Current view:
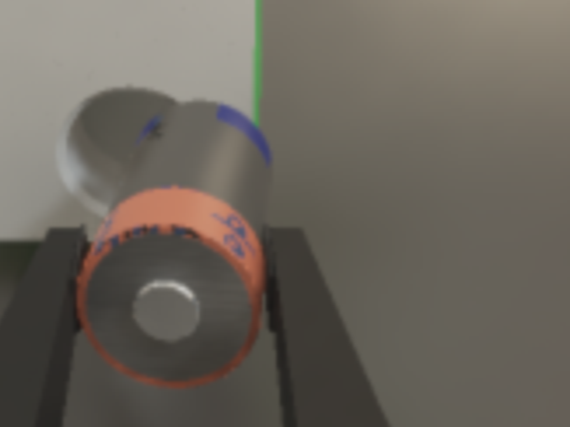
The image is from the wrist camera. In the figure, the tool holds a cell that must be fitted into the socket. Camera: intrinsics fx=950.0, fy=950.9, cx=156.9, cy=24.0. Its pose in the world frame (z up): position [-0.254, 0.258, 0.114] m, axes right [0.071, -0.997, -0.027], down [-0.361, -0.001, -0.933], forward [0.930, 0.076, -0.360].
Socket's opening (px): [133, 157]
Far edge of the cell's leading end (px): [194, 226]
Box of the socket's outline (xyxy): [64, 94, 201, 216]
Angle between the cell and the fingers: 9 degrees
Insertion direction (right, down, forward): [0.07, -0.36, 0.93]
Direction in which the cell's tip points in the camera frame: [0.15, -0.28, 0.95]
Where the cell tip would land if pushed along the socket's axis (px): [203, 158]
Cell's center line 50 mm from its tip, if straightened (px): [196, 297]
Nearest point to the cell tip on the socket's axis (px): [131, 163]
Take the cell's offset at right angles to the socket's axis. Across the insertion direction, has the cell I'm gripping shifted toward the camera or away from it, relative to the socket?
It has shifted toward the camera.
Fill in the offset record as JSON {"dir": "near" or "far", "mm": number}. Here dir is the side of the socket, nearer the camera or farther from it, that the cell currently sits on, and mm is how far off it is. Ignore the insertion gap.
{"dir": "near", "mm": 2}
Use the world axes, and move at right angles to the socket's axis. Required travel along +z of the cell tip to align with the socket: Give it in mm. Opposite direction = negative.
0
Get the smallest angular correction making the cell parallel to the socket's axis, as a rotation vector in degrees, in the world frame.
[0, -5, 4]
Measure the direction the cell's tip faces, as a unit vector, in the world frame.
[0.99, -0.08, -0.09]
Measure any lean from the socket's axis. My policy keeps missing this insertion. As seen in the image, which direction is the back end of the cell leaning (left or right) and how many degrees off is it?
Left, 5 degrees
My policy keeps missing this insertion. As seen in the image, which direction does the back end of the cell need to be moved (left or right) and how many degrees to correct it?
Right, 5 degrees
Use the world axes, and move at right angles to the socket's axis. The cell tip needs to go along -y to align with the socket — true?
No
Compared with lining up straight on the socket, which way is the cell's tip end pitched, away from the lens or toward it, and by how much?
Away from the lens, 4°
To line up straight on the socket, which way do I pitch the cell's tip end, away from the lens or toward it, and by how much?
Toward the lens, 4°
